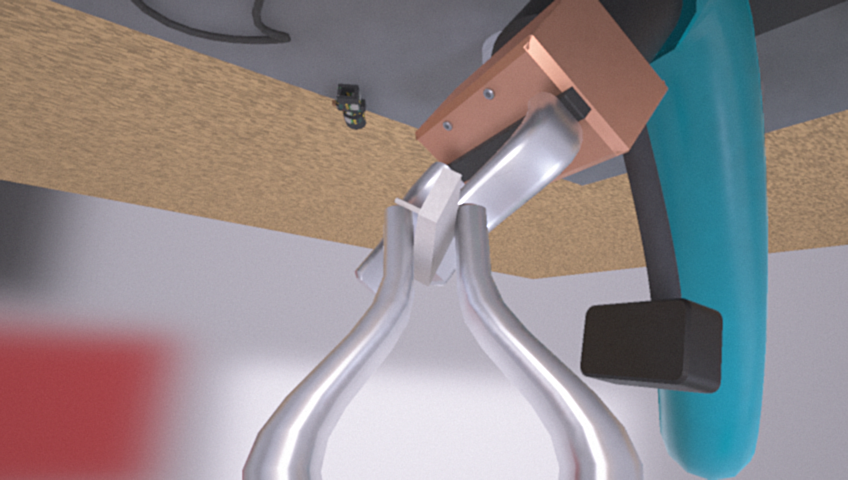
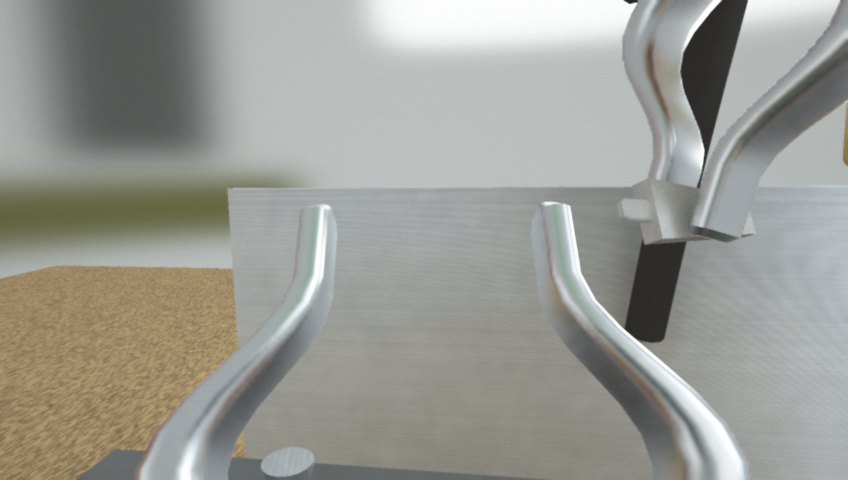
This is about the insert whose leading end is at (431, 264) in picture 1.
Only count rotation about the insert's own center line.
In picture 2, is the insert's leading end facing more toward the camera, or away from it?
Toward
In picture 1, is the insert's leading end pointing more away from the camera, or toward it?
Away
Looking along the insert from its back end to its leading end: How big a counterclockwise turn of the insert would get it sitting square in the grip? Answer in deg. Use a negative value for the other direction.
+27
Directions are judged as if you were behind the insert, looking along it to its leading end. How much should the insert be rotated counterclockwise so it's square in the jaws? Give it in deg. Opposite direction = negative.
+27
